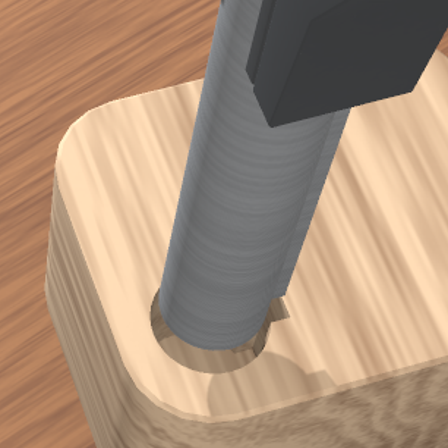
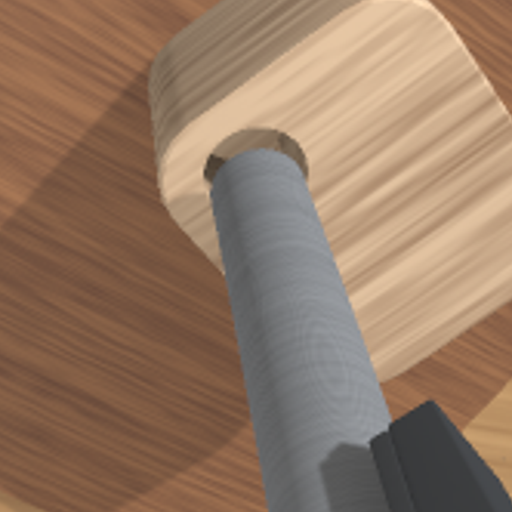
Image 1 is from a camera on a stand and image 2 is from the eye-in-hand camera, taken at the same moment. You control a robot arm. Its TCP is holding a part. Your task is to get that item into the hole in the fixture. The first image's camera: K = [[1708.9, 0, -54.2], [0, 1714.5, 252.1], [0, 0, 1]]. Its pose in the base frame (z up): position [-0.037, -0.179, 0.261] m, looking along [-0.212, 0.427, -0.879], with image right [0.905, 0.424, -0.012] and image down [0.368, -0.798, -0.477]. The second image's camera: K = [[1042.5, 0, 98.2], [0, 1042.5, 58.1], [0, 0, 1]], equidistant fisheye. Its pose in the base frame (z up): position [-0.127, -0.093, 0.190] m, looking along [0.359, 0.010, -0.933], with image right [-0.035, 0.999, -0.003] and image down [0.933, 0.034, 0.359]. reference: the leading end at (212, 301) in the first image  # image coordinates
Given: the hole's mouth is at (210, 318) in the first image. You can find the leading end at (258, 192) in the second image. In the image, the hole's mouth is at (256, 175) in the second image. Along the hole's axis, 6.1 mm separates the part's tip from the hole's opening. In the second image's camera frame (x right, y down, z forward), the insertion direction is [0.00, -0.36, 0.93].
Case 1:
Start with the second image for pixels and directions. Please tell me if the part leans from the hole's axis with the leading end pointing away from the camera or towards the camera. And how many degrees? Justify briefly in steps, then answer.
If it were straight, the part would be seen about 30° from end-on
It's seen about 30° from end-on
Its back end leans 30 - 30 = 0°
Final answer: 0°
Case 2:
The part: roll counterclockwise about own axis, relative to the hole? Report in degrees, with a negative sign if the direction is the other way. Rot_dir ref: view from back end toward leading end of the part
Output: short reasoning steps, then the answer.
Across its leading end, its midline runs from (219, 218) to (296, 164)
Matched to the hole, that would run from (219, 218) to (296, 164)
So it's rolled about 0°
Final answer: 0
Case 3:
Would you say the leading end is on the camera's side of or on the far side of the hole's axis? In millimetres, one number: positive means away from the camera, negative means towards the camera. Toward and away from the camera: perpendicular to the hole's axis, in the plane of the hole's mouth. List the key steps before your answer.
The second image: leading end at (258, 192), hole at (256, 175)
The first image: leading end at (212, 301), hole at (210, 318)
Let g be the gap along the axis, d the offset away from the second image's camera, and s the offset to the right in the second image
s ≈ -0.4 mm
In the second image it looks 2.6 mm out along the axis: 0.48 g + 0.88 d = 2.6
In the first image it looks -0.3 mm across the axis (right is positive): 0.98 d - 0.22 s = -0.3
Solving: g = 6.1 mm, d = -0.4 mm
Final answer: -0.4
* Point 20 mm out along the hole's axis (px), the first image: (229, 251)
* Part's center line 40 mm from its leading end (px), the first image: (254, 149)
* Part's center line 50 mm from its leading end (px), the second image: (313, 395)
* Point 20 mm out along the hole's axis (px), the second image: (274, 239)
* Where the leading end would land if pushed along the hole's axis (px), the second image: (253, 174)
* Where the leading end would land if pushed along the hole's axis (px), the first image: (207, 320)
